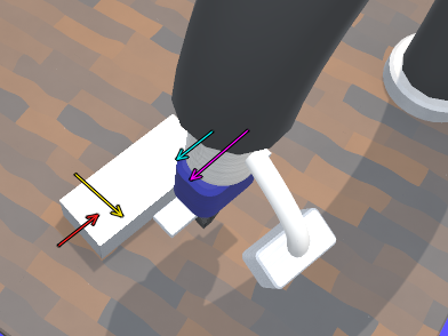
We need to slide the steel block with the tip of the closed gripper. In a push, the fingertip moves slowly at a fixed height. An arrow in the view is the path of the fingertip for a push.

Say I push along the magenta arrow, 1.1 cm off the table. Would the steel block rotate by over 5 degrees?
Yes
